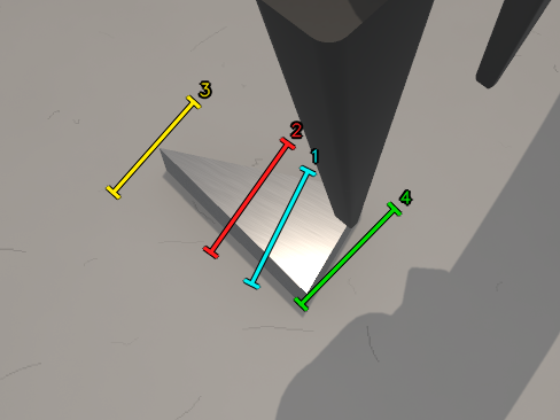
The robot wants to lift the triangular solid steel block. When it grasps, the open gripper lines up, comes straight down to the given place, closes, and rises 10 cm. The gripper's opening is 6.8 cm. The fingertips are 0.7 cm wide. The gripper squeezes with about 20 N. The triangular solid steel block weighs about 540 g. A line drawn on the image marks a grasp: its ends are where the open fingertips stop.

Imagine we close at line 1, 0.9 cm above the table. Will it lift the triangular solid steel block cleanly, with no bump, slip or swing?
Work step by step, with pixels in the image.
Open fingertips: [251, 283] and [307, 171]
Way in: clear.
The fingers overlap it by 1.4 cm from their tips.
Width at the pads: 4.3 cm
Once gripped, the pads press on it about 15° from head-on.
Weight: about 540 g
Center of mass: [275, 218], 0.3 cm horizontally from the middle of where it's gripped
The pads can hold that.
Answer: Yes
